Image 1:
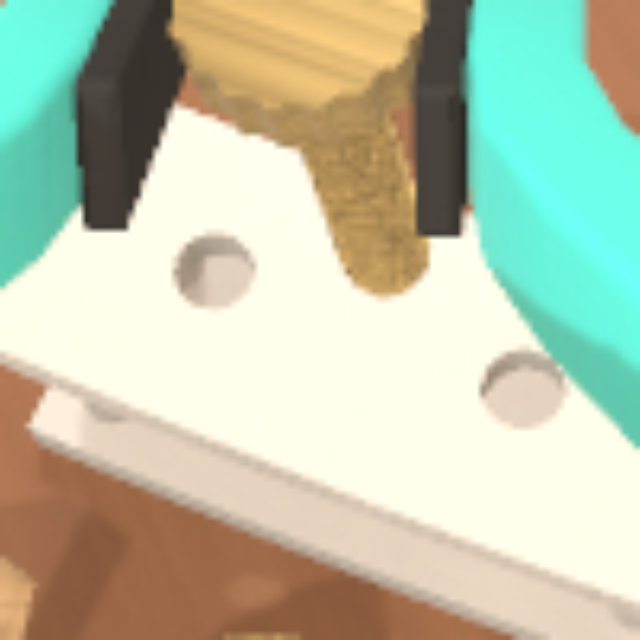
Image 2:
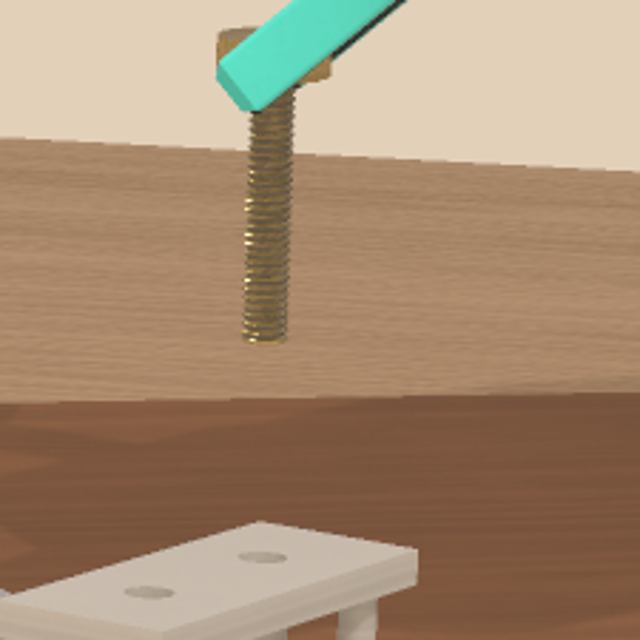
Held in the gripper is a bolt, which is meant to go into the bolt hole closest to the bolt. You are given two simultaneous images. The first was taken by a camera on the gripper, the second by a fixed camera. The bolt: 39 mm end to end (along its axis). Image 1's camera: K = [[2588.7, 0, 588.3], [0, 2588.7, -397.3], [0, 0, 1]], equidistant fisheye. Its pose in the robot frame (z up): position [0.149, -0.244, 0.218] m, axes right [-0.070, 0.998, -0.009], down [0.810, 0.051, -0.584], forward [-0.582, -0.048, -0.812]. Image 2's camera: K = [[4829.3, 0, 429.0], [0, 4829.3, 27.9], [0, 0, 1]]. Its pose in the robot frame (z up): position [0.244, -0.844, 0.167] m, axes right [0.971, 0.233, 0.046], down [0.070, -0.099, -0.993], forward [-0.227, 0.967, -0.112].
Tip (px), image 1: (386,256)
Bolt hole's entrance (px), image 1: (523,389)
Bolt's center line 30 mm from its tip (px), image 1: (322,60)
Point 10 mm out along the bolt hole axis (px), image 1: (518,346)
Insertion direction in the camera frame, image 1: [0.01, 0.58, 0.81]
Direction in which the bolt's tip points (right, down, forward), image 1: [0.05, 0.58, 0.81]
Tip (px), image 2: (264,340)
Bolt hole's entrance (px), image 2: (262,557)
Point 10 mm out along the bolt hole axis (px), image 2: (265,481)
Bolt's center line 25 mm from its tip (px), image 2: (271,146)
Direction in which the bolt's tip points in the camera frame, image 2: [-0.04, 0.99, 0.15]
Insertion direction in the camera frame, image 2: [-0.05, 0.99, 0.11]
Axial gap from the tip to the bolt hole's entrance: 29.7 mm
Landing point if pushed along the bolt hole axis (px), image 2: (255,571)
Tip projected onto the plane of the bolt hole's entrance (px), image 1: (417,396)
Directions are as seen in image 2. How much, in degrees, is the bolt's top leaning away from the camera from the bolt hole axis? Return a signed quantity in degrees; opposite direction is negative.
-2
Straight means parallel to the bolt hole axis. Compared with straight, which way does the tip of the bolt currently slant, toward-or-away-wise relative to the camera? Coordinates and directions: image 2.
Away from the camera
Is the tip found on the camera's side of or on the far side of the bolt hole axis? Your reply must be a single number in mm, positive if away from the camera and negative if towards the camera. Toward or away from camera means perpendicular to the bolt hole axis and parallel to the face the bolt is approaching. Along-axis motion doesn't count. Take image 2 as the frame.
-8.0
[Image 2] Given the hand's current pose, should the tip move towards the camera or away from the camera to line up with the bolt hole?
Away
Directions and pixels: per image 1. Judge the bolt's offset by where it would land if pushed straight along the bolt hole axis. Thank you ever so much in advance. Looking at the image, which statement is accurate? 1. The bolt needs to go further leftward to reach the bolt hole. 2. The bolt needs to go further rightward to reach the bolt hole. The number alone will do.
2
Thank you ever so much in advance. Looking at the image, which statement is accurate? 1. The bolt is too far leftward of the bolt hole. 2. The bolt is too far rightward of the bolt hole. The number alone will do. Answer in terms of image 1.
1
